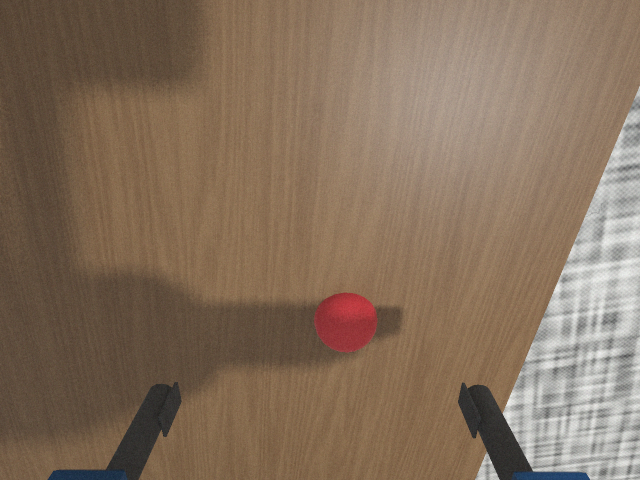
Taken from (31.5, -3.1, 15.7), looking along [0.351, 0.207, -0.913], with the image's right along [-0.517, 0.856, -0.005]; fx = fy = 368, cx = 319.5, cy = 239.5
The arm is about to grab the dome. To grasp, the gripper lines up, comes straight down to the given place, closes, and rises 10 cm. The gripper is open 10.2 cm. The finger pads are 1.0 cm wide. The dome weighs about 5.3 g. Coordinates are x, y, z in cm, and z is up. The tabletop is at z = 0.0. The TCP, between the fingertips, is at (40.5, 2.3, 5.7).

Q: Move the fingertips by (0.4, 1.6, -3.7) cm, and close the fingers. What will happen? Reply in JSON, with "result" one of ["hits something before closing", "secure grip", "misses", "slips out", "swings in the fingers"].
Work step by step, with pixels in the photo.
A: Open fingertips: (235, 348) and (452, 349)
Their height above the table: 2.0 cm
Way in: clear.
Between the pads: nothing. They close 0.3 cm short of it.
Answer: {"result": "misses"}

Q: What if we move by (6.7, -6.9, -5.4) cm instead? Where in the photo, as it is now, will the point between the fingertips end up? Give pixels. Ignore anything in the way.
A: (140, 341)

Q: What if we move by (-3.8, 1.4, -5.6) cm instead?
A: (387, 259)

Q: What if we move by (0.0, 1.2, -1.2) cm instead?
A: (346, 379)

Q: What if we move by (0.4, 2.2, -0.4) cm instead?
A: (362, 411)

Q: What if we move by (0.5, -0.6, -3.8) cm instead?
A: (304, 328)

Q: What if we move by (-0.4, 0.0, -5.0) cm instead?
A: (324, 306)

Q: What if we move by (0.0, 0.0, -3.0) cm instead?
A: (319, 338)

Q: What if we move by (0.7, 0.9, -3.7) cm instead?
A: (329, 346)
